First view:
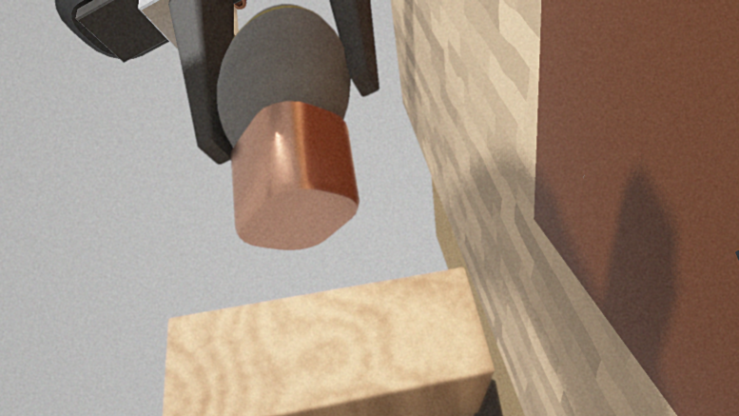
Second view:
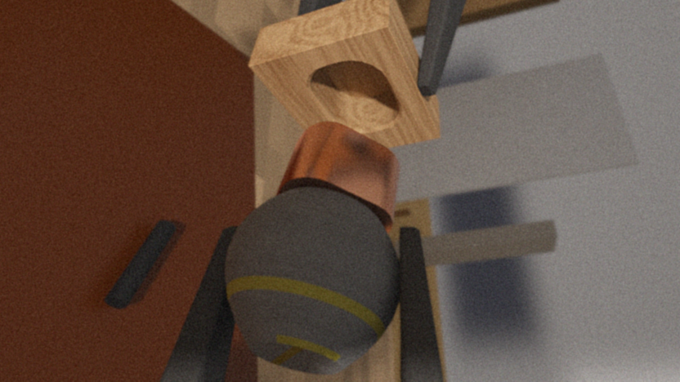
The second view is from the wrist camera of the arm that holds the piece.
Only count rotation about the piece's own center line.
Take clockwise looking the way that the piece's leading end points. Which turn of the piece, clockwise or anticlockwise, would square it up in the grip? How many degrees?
32 deg anticlockwise

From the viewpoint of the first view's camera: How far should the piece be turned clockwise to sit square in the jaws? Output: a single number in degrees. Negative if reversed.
32

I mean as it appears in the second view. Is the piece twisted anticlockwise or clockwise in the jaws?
clockwise

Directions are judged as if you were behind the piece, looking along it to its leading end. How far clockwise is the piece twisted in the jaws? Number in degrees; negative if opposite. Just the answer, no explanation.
32
